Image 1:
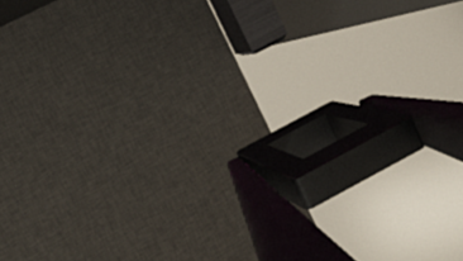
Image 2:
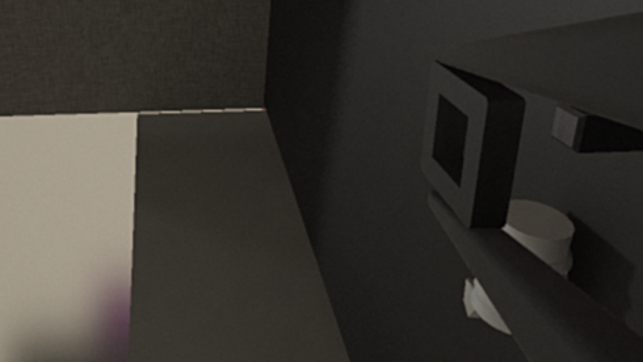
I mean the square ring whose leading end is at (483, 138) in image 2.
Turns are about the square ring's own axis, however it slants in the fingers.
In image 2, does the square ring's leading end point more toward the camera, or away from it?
away
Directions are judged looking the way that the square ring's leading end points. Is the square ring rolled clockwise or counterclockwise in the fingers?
clockwise
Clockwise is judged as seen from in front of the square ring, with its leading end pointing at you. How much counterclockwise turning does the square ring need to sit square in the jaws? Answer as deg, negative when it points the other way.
-8
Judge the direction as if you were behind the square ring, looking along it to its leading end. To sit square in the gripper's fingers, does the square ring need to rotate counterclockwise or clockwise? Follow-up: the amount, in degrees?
8° counterclockwise
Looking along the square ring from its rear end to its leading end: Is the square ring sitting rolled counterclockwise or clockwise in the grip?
clockwise
